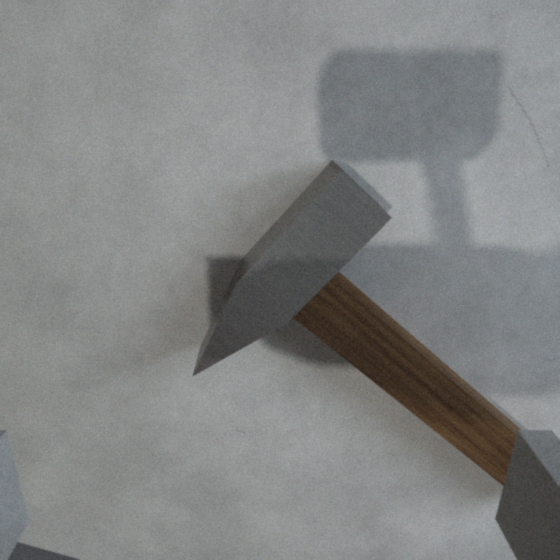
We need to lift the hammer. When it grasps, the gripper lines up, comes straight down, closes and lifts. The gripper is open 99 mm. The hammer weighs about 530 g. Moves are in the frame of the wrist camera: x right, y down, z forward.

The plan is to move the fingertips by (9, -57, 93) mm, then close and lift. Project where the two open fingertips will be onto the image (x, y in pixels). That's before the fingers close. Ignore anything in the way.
(172, 234) and (416, 237)

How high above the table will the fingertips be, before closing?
18 mm

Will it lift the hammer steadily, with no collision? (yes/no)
yes

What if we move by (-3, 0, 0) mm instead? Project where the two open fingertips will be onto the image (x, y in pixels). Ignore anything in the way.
(6, 471) and (487, 470)

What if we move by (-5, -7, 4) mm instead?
(11, 433) and (472, 432)

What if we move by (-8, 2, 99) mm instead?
(135, 380) and (372, 380)
